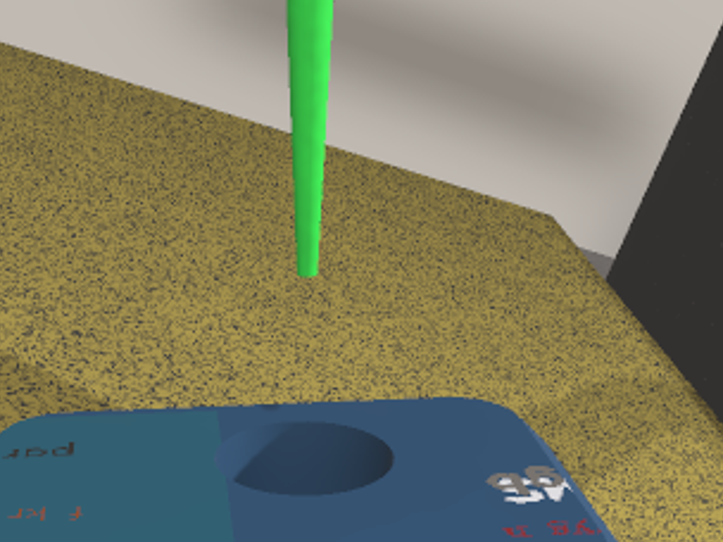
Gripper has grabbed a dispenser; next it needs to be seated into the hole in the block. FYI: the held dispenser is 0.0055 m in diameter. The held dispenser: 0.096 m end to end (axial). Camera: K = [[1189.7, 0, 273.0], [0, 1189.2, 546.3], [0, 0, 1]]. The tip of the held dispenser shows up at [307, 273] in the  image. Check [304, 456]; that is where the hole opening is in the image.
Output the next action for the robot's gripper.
It's lined up and straight, so guide it straight in.
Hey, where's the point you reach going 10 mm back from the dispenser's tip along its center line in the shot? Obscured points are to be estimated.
[309, 76]
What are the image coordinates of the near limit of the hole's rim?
[303, 495]
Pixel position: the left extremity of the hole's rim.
[214, 455]
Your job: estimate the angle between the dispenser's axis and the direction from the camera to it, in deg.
74°
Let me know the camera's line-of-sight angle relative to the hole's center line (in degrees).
66°
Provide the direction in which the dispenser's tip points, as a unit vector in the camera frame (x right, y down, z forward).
[0.00, 0.87, 0.48]
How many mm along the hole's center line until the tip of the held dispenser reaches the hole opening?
11 mm
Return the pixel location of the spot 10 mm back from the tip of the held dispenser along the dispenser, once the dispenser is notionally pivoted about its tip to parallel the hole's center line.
[308, 76]
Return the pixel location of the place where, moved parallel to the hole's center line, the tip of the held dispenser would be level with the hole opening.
[305, 459]
